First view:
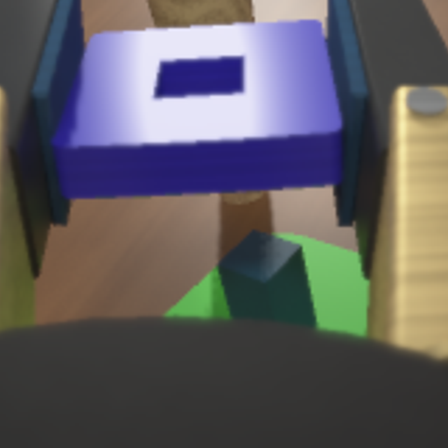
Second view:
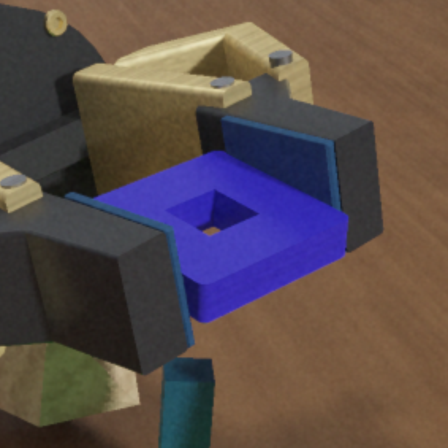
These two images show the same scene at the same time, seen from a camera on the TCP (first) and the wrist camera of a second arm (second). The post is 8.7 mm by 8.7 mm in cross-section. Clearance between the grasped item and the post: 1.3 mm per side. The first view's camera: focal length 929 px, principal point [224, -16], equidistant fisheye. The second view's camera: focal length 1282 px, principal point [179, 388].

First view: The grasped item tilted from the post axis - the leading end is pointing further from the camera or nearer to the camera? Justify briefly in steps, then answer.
If it were straight, the grasped item would be seen about 59° from end-on
It's seen about 61° from end-on
Its tail end leans 61 - 59 = 2° further from the camera, so its leading end points nearer to the camera
Answer: Nearer

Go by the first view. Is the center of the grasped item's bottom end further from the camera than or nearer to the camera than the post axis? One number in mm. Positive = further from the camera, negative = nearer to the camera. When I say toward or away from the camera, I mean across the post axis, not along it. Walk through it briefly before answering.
The first view: leading end at [205, 126], post at [259, 254]
The second view: leading end at [211, 249], post at [188, 369]
Let g be the gap along the axis, d the offset away from the first view's camera, and s the offset to the right in the first view
s ≈ -3.0 mm
In the first view it looks 17.7 mm out along the axis: 0.77 g + 0.63 d + 0.01 s = 17.7
In the second view it looks 20.4 mm out along the axis: 0.87 g - 0.3 d - 0.38 s = 20.4
Solving: g = 22.4 mm, d = 0.8 mm
Answer: 0.8

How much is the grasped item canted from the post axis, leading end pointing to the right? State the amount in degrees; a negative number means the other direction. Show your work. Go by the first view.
Leading end at [205, 126]
10 mm back along its center line: [198, 56]
If it were straight, that would be at [189, 59]
The difference has a component of 9.9 px to the right
At about 8.02 px/mm, that's 9.9 / 8.02 = 1.2 mm
Its tail end leans asin(1.2 / 10) = 7° that way, so its leading end points to the left
Answer: -7
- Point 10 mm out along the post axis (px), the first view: [246, 199]
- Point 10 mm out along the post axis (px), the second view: [192, 319]
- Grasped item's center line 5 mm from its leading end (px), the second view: [211, 224]
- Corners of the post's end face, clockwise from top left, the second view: [163, 357], [211, 358], [215, 382], [165, 381]
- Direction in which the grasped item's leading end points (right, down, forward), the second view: [0.00, 0.80, 0.60]
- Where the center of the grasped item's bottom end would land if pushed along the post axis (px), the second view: [202, 365]
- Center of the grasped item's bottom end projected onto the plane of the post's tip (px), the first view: [237, 256]

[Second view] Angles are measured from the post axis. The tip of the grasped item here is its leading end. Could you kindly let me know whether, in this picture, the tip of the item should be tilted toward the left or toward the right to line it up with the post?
The tip should be tilted toward the left.
